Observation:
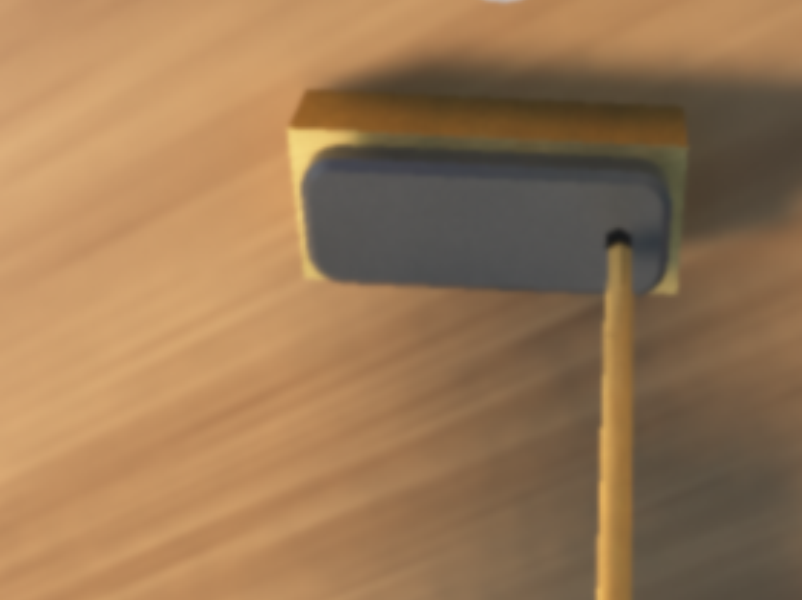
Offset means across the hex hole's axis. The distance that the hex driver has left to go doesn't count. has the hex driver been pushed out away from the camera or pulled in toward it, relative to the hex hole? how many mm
pushed out away from the camera, 1 mm
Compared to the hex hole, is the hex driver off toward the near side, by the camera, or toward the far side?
Toward the far side, 1 mm.
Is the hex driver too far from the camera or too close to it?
Too far from the camera, by 1 mm.
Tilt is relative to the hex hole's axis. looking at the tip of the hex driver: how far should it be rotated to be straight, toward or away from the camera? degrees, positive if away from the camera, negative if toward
+8°
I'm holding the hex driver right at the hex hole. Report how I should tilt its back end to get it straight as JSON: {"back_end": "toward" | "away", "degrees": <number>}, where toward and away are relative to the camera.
{"back_end": "toward", "degrees": 8}
